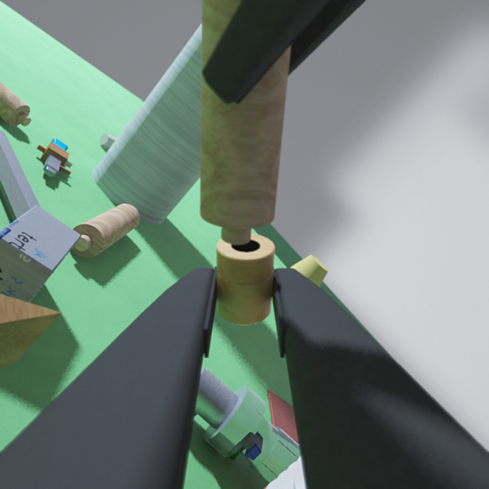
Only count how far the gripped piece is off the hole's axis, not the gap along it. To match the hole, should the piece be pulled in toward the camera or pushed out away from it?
Pushed out
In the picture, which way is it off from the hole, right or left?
left
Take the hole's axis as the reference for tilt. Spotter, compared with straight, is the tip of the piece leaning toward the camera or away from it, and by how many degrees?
Toward the camera, 1.7°
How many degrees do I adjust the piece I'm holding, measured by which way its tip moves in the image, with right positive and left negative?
1.9°
